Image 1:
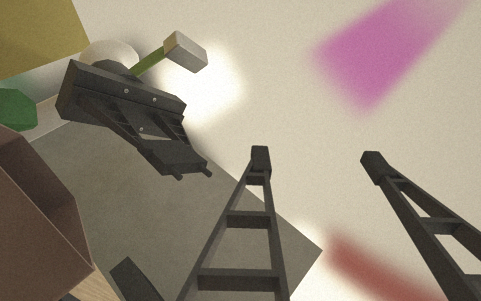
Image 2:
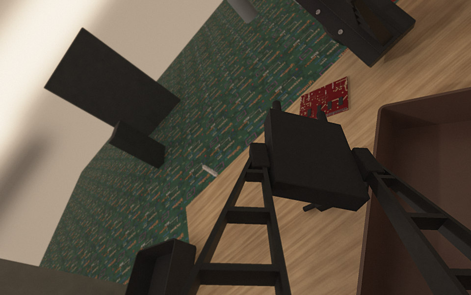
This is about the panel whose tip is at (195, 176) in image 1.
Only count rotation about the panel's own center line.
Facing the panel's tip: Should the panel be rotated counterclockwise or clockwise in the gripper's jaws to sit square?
Clockwise

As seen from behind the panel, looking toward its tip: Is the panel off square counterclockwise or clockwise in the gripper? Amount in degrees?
9° clockwise

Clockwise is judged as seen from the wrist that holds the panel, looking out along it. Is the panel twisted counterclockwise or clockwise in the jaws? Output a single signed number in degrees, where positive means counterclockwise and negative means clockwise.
-9
